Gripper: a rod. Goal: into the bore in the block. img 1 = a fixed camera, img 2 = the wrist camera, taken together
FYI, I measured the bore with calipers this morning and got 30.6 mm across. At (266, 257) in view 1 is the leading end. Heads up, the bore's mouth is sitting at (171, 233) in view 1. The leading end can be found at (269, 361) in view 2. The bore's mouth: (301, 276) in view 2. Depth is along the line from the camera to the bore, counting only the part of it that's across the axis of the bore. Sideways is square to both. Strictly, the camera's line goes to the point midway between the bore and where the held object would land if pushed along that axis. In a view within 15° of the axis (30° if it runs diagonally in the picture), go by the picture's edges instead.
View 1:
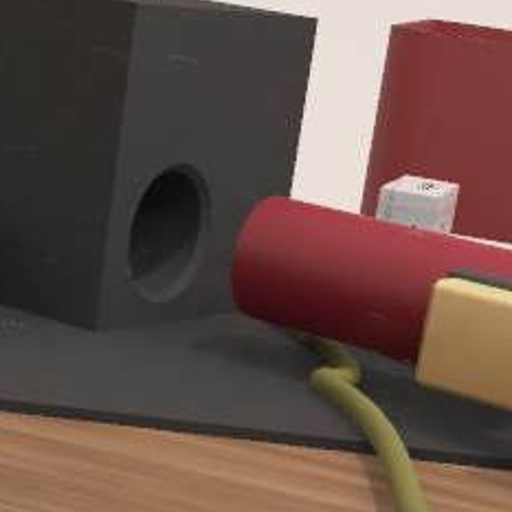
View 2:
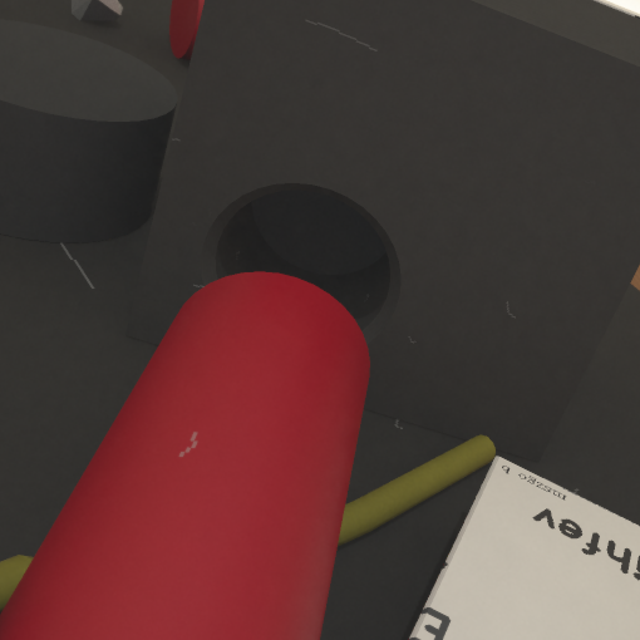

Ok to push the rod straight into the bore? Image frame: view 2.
Yes. It's lined up and straight, so guide it straight in.
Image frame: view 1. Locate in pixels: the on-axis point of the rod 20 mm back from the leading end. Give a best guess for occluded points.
(337, 275)
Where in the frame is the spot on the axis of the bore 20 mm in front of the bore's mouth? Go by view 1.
(238, 250)
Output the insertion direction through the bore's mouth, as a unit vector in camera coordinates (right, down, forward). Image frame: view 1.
[-0.80, -0.28, 0.52]
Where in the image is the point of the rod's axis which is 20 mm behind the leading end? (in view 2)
(239, 443)
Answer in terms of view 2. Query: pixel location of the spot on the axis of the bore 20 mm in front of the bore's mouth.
(279, 334)
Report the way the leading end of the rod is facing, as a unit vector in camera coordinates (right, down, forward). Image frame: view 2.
[-0.01, -0.47, 0.88]
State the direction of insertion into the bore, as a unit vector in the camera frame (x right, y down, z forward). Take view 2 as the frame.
[-0.01, -0.47, 0.88]
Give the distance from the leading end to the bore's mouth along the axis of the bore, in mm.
28
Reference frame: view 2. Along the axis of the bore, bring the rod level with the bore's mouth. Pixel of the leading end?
(301, 276)
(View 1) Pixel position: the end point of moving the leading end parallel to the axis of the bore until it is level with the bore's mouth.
(171, 233)
